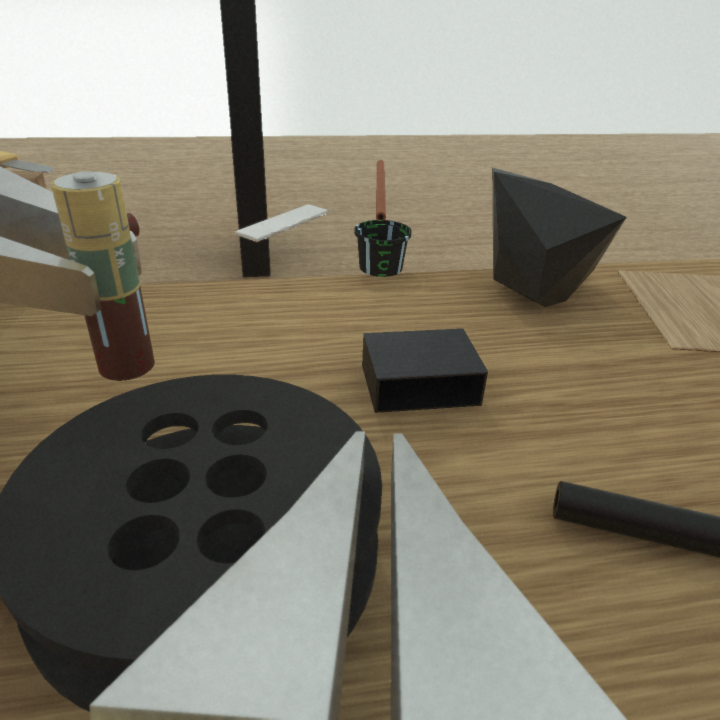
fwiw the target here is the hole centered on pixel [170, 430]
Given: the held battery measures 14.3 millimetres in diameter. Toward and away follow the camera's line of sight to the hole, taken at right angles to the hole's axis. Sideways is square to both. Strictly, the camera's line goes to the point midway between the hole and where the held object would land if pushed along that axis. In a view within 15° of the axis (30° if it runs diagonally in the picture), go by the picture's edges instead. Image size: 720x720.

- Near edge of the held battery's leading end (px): (129, 380)
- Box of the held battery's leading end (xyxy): [98, 352, 154, 381]
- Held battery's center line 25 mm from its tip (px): (108, 282)
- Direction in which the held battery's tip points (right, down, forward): [-0.03, 0.84, 0.55]
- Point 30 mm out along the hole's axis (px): (153, 340)
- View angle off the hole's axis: 51°
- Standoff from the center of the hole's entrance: 0.0206 m
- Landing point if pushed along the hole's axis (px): (140, 425)
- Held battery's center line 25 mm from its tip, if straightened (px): (108, 282)
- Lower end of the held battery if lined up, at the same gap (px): (158, 370)

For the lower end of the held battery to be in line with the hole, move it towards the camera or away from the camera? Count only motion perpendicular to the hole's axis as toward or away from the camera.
Towards

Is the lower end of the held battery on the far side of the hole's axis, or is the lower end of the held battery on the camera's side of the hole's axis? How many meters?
0.0050 m to the far side

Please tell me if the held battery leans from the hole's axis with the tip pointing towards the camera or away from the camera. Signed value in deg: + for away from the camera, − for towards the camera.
0
